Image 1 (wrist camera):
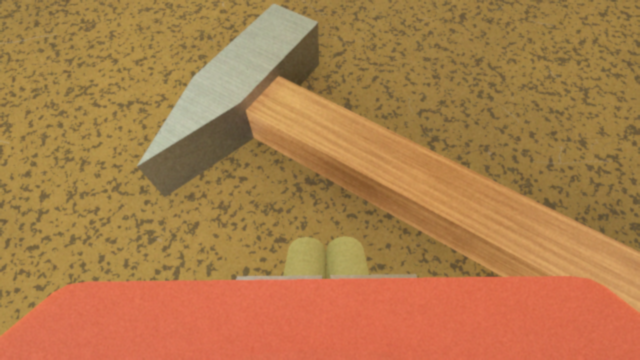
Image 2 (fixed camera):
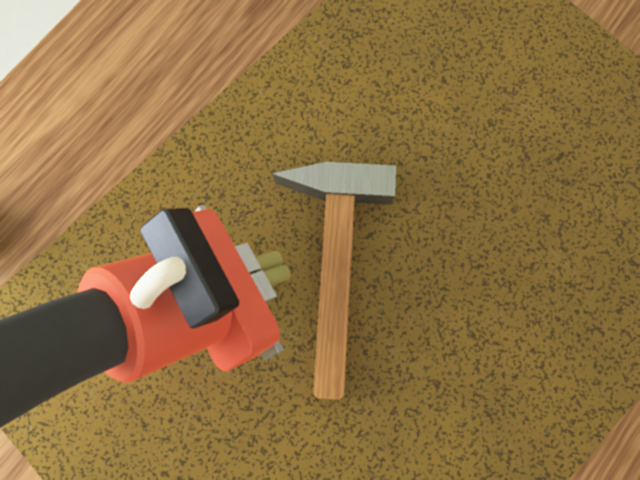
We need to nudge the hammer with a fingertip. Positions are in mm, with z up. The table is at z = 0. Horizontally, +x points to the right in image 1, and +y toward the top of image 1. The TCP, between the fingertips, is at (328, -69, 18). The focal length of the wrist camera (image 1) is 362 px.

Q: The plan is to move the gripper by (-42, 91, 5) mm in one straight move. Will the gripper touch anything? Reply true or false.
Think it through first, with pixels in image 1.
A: Path of the gripper's tip: (325, 252) to (234, 62)
Height above the table: 18 mm to 23 mm
After 52 mm, a finger hits the hammer at (303, 141).
Answer: true

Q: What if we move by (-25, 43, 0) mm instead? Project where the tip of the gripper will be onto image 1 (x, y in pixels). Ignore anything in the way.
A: (263, 153)

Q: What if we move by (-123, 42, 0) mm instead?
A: (31, 157)

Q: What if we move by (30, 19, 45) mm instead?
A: (435, 134)

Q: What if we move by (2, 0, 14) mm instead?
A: (333, 239)

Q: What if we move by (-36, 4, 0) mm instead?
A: (228, 242)
